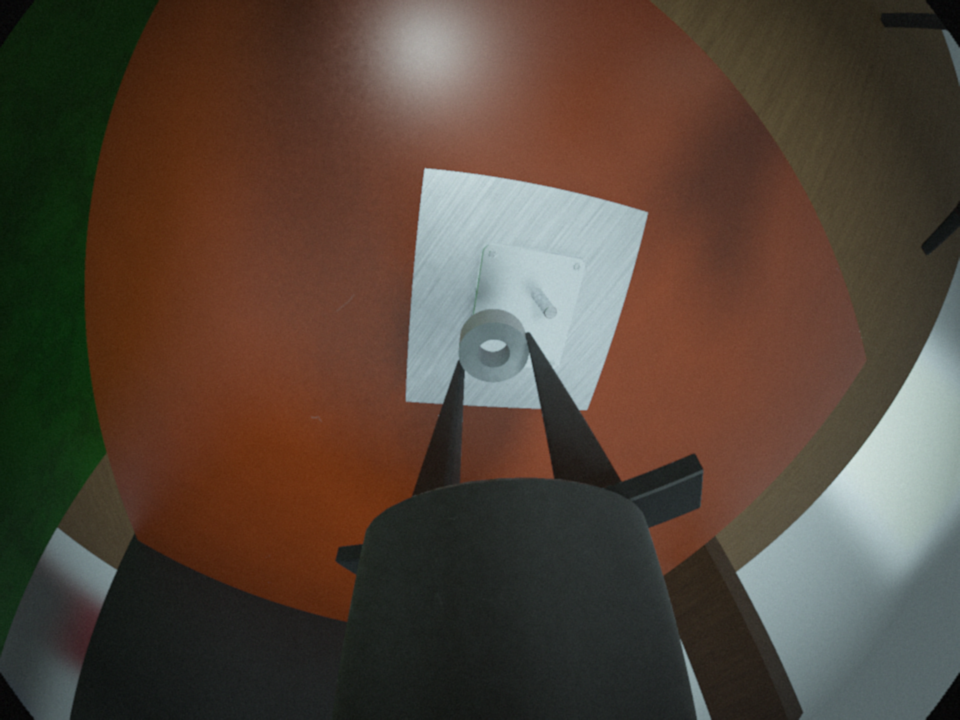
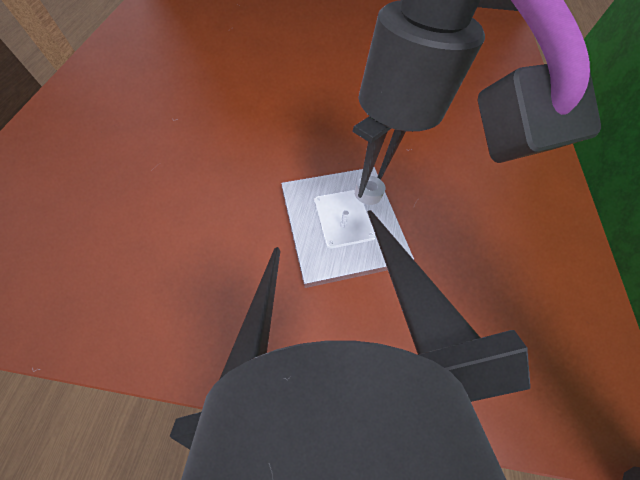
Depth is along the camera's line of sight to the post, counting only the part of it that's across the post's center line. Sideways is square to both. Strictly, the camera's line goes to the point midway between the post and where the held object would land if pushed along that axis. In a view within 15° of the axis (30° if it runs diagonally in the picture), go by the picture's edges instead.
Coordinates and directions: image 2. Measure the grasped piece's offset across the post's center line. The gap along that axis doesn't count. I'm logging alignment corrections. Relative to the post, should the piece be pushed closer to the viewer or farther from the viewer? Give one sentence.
It should be pushed closer to the viewer.
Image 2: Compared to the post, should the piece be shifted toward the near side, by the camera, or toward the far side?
Toward the near side, 25.7 mm.
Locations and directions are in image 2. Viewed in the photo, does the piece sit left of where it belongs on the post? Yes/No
No
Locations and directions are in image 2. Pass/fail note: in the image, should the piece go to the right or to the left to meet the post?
To the left
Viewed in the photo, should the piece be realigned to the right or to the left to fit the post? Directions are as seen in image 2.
Left
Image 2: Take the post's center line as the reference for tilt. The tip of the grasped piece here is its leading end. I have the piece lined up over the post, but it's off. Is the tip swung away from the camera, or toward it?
Toward the camera.
